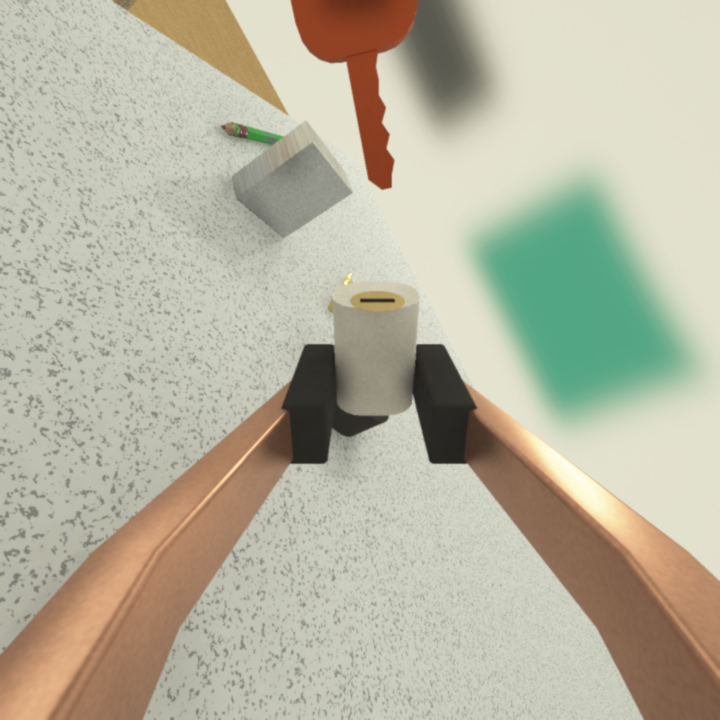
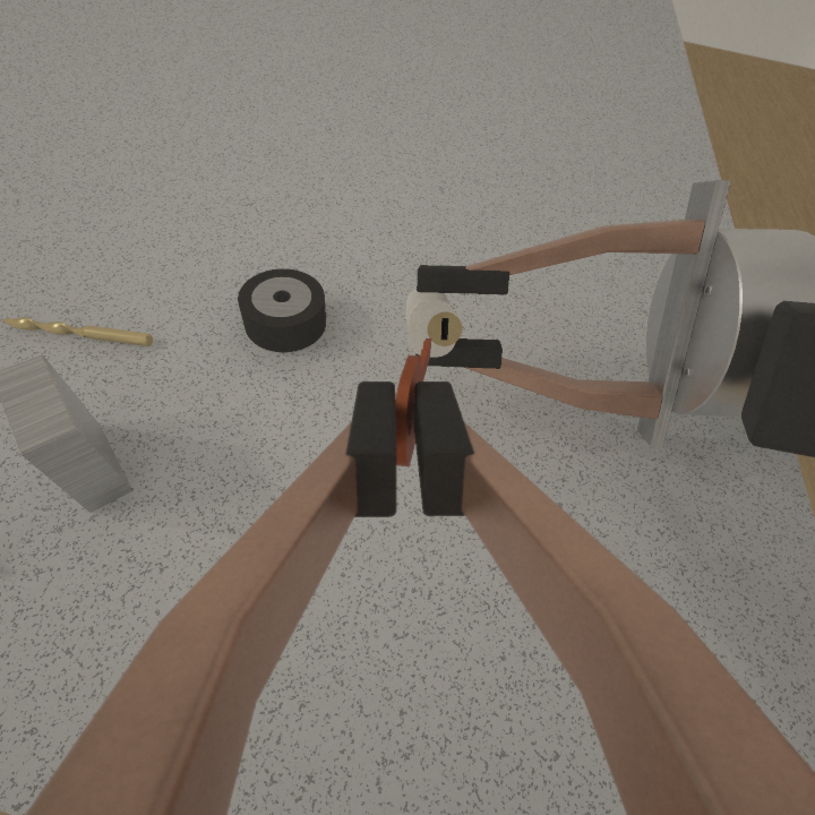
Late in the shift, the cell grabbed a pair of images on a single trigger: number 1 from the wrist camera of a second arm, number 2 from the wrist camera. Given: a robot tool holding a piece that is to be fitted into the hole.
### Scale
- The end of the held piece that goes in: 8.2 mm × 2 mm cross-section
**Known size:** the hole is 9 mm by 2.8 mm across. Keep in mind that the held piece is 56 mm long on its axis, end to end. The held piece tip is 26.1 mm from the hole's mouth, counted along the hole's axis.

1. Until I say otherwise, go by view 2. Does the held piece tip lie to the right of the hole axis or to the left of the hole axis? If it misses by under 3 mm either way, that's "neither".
Left

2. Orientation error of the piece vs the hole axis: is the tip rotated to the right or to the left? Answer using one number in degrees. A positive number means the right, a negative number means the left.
11

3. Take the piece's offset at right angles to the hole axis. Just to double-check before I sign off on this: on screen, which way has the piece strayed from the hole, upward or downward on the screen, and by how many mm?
Upward, 2 mm

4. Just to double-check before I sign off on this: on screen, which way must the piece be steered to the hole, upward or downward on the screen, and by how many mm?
Downward, 2 mm

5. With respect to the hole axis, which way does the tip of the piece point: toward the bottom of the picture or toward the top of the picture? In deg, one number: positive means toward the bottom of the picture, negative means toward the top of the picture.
-12
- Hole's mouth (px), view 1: (377, 300)
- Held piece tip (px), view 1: (386, 188)
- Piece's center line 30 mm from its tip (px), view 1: (362, 47)
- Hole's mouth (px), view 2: (444, 329)
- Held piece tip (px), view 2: (428, 341)
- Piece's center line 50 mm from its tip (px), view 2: (404, 427)
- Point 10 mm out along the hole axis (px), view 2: (447, 335)
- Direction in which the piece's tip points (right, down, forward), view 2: [0.16, -0.56, 0.81]
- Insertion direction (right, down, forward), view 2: [-0.04, -0.39, 0.92]
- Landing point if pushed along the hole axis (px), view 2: (423, 324)
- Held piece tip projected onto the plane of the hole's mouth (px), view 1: (384, 289)

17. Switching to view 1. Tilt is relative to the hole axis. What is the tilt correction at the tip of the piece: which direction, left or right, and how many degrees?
Left, 12°

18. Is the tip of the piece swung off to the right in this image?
Yes.
